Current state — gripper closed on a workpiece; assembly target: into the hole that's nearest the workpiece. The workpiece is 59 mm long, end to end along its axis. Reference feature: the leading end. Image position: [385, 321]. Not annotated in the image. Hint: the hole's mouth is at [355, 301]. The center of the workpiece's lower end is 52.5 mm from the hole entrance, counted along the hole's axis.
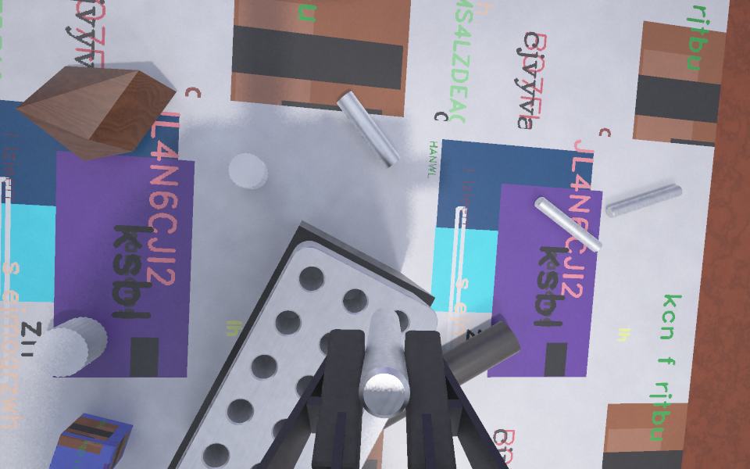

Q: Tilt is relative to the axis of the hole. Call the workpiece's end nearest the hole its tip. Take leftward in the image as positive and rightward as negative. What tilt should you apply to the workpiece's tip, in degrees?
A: 10°
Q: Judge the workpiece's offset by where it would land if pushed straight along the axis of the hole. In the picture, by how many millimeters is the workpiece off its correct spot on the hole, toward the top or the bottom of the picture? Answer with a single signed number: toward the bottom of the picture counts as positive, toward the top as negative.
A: -5.3 mm
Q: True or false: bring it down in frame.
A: True
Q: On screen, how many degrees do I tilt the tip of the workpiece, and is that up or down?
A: 4°, up
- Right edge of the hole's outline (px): [367, 300]
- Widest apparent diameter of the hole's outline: 24 px
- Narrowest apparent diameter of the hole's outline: 23 px
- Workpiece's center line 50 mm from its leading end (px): [384, 376]
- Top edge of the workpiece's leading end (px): [385, 309]
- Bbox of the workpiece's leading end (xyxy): [373, 309, 396, 332]
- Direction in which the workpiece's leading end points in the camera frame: [0.03, 0.00, 1.00]
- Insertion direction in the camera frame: [-0.15, -0.06, 0.99]
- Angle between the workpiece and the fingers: 36 deg
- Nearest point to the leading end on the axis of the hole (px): [373, 339]
